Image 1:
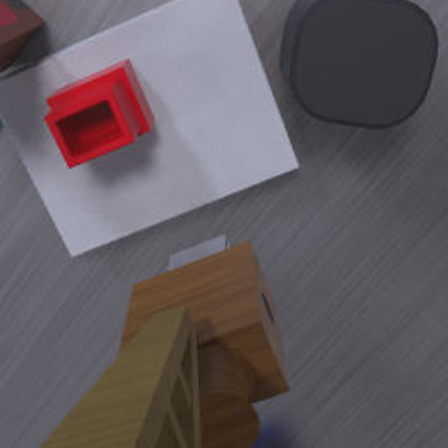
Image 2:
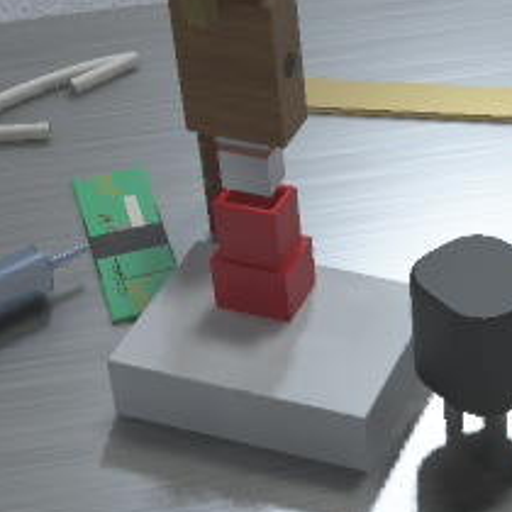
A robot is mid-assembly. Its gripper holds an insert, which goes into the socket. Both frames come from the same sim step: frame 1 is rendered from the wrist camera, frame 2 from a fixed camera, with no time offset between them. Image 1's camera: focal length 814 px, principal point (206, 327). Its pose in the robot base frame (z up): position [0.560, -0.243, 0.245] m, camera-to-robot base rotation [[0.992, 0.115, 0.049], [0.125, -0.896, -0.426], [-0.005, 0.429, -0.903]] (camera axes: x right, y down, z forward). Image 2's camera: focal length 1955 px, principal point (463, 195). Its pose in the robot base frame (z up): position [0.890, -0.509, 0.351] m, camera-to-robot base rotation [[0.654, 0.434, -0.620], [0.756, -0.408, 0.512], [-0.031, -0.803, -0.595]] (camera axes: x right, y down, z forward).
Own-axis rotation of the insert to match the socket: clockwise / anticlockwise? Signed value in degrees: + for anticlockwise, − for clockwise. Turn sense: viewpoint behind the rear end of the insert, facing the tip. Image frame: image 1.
0
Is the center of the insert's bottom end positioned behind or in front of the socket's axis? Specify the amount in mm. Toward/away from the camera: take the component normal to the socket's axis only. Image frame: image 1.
14 mm behind
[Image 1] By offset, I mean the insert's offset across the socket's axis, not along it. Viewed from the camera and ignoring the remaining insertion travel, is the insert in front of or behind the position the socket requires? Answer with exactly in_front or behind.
behind
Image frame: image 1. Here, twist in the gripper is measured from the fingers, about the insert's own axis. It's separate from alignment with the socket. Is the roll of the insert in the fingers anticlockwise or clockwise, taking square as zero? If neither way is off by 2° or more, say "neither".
Anticlockwise
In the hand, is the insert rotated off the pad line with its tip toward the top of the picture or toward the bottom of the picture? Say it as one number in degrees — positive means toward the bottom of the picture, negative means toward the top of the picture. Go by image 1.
0
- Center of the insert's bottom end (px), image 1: (204, 260)
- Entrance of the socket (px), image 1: (89, 129)
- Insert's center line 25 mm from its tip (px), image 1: (203, 307)
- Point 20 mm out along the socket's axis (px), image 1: (77, 149)
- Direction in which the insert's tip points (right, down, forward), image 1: [0.00, -0.43, 0.90]
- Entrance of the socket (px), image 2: (254, 194)
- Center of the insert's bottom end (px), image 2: (254, 182)
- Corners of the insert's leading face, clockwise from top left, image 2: (238, 168), (284, 177), (270, 196), (224, 187)
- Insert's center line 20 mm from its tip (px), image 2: (245, 113)
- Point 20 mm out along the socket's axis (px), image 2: (247, 131)
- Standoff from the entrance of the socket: 29 mm
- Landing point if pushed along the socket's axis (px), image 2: (265, 278)
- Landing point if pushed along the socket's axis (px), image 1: (205, 219)
